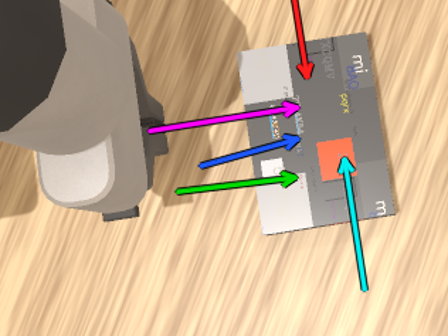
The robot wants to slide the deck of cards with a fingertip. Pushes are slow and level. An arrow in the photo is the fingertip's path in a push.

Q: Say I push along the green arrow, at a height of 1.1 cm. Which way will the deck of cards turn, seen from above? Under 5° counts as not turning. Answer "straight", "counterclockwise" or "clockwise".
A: counterclockwise
